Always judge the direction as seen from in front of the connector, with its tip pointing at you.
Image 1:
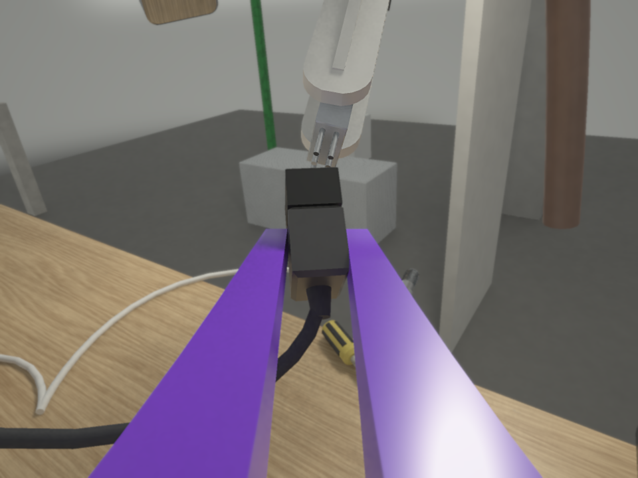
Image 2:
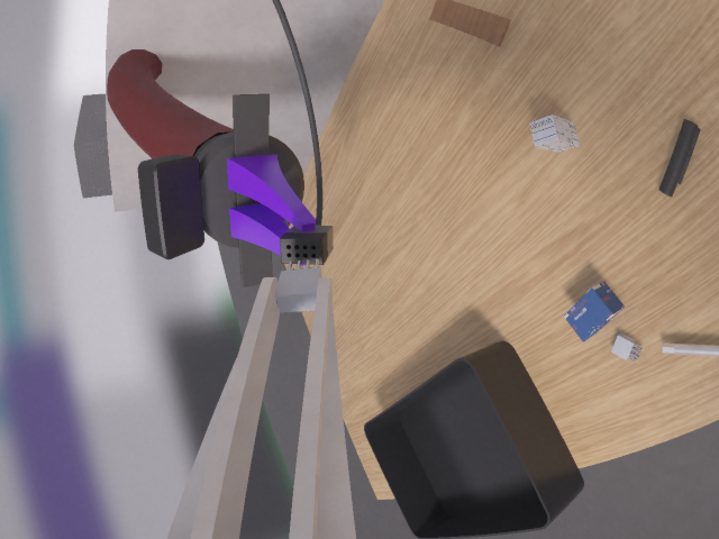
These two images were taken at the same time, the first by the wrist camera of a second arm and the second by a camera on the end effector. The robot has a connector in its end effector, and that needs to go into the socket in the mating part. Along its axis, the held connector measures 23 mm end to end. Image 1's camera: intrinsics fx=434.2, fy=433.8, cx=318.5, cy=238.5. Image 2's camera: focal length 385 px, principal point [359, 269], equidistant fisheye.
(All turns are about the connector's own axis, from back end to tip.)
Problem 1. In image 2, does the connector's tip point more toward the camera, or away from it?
Away
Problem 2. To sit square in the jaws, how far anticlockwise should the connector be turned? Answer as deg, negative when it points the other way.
6
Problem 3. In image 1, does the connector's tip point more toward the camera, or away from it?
Toward
